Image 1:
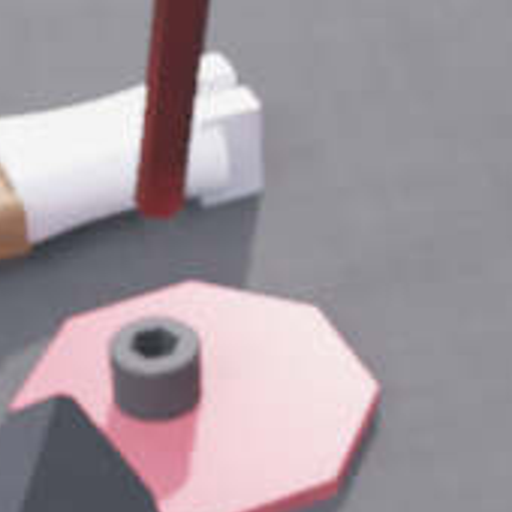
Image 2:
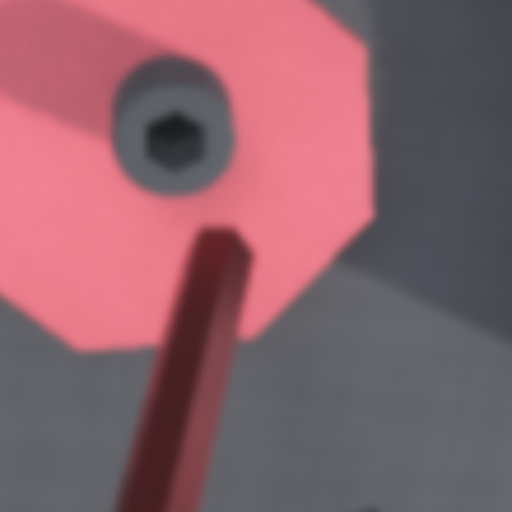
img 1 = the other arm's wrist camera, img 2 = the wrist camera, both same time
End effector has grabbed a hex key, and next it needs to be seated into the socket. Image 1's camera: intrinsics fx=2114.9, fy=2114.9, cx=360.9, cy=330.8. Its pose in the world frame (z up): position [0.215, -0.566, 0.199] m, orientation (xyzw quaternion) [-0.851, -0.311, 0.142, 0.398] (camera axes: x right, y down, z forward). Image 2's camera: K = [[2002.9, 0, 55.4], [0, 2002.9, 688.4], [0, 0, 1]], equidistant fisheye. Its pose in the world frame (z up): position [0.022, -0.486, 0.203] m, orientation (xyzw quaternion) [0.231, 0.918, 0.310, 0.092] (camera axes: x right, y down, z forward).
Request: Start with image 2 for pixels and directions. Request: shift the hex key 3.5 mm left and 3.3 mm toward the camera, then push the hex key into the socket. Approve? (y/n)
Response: No. Tilt the hex key's rear end 10 degrees right and 4 degrees toward the camera, pivoting on its tip. Twist it 22 degrees counterclockwise, as seen from its rear end. Then make that move, and slide it straight in.

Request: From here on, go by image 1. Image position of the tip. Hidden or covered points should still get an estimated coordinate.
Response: (158, 204)

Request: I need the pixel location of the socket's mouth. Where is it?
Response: (154, 342)

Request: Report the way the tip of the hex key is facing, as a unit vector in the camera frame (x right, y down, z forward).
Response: [-0.15, 0.67, 0.72]

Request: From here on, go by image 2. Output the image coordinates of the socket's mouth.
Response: (174, 142)

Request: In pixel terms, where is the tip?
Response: (220, 251)

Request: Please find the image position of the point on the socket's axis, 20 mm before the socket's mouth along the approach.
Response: (180, 223)

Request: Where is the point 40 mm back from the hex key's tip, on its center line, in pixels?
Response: (156, 510)

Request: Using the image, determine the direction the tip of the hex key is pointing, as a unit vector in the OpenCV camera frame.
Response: [0.19, -0.67, 0.72]

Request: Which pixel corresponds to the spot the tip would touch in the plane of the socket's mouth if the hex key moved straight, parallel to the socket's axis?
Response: (211, 169)

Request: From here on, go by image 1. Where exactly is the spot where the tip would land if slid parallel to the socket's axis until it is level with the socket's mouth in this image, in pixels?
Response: (166, 321)
